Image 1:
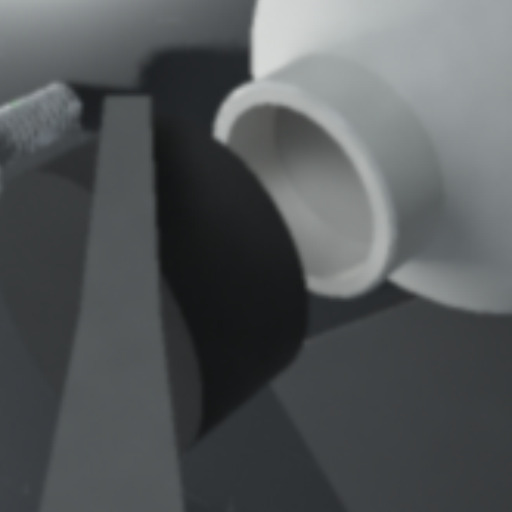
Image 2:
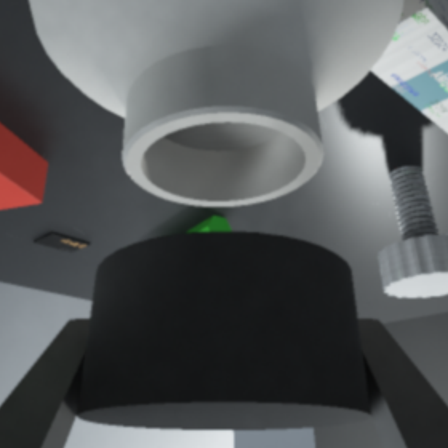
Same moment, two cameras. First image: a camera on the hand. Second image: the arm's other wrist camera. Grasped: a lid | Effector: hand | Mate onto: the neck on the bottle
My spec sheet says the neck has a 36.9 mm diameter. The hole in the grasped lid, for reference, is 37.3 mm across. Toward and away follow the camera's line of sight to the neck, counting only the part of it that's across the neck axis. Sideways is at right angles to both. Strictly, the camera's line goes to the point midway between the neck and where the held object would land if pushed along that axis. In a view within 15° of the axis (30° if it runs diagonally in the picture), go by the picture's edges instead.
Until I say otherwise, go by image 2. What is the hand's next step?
Shift the lid 0.0006 m to the right and 0.0013 m toward the viewer. Then push it straight on.
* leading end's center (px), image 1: (194, 246)
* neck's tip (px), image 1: (295, 192)
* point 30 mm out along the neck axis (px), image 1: (154, 284)
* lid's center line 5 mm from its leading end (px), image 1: (170, 262)
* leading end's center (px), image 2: (223, 280)
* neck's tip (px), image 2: (223, 167)
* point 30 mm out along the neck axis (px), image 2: (229, 335)
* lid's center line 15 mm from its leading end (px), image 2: (223, 376)
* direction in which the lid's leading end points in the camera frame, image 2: [0.00, -0.86, 0.52]
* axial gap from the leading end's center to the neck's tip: 0.0208 m
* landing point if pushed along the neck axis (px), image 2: (220, 170)
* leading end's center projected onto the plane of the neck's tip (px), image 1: (288, 185)
